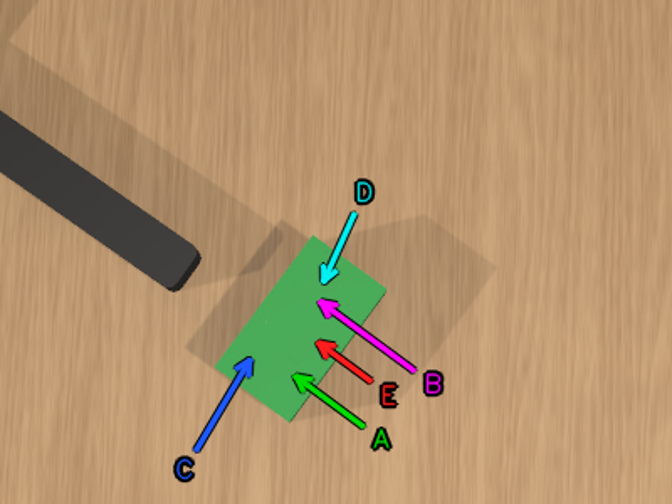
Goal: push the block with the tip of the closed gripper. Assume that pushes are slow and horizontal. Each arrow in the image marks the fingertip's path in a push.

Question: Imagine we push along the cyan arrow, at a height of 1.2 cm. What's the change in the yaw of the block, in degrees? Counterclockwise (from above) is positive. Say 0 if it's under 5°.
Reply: 0
